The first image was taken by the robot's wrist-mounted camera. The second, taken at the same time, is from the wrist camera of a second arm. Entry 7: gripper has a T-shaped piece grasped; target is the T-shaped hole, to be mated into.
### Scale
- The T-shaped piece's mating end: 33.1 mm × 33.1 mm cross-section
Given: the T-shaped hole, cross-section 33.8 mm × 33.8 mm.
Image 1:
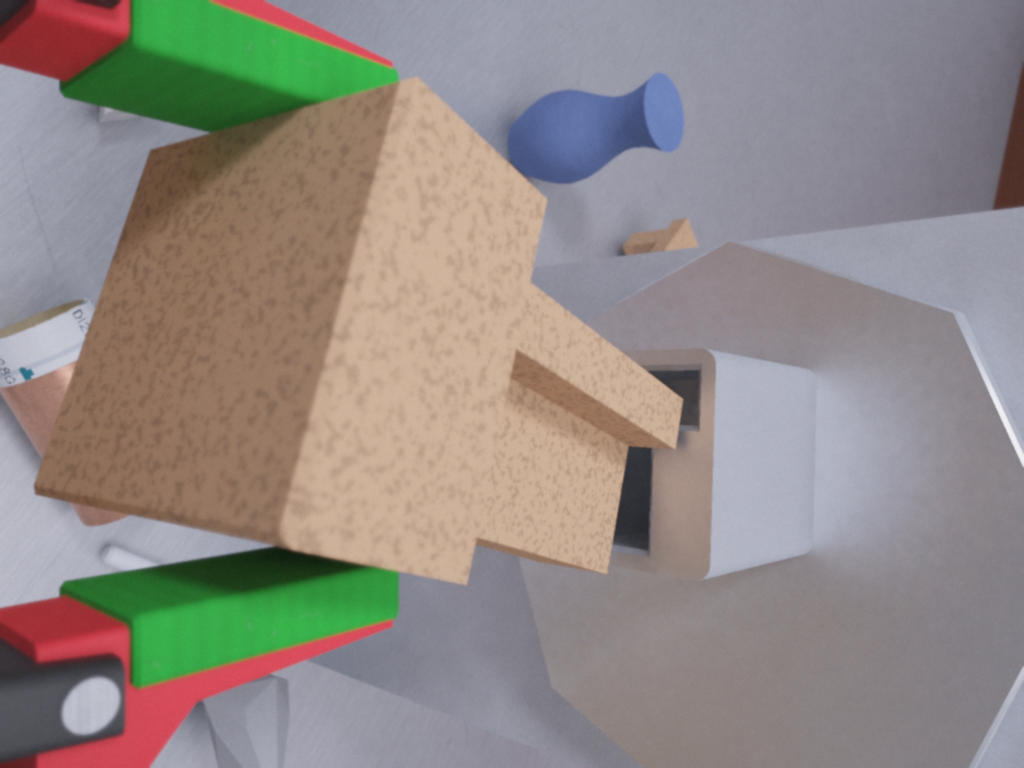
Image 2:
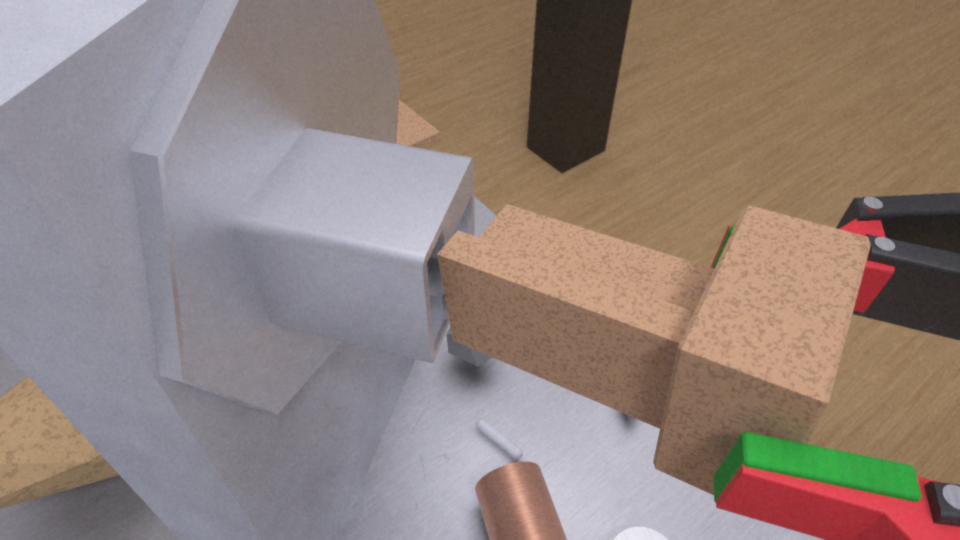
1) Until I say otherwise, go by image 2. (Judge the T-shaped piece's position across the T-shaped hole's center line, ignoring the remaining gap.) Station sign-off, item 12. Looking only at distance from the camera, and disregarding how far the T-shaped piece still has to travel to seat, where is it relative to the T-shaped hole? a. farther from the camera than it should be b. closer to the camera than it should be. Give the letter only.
a

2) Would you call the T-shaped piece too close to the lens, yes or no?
No

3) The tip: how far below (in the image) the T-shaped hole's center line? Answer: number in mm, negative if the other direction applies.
-1.9

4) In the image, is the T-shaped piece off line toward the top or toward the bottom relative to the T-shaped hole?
Toward the top

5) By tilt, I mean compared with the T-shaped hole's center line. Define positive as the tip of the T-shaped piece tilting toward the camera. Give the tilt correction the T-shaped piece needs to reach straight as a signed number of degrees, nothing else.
14

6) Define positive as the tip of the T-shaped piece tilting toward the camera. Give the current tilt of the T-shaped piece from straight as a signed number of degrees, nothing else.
-14

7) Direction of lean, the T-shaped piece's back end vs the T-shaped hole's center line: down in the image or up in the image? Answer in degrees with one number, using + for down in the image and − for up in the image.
7

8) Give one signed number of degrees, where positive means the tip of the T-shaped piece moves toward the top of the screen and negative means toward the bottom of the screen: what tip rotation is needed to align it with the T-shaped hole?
-7
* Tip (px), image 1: x=588, y=480
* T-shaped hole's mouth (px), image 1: x=615, y=457
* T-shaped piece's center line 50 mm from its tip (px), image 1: x=419, y=402
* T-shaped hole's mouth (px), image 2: x=452, y=261
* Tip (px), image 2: x=478, y=259
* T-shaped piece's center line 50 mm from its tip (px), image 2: x=656, y=323
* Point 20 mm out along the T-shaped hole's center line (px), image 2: x=525, y=277
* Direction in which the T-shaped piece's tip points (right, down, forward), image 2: [-0.86, -0.31, 0.41]
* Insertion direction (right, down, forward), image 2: [-0.96, -0.20, 0.18]
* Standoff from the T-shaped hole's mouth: 5.9 mm
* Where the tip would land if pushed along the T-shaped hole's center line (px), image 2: x=457, y=255
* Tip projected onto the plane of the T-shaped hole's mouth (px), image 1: x=606, y=479

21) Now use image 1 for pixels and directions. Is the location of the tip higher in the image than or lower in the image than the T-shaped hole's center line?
Lower

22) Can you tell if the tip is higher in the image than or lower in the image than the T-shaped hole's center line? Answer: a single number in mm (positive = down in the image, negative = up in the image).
4.1

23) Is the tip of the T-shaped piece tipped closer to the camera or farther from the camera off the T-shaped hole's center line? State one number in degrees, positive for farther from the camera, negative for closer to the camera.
7

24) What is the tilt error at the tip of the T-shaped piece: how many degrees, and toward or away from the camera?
7° away from the camera
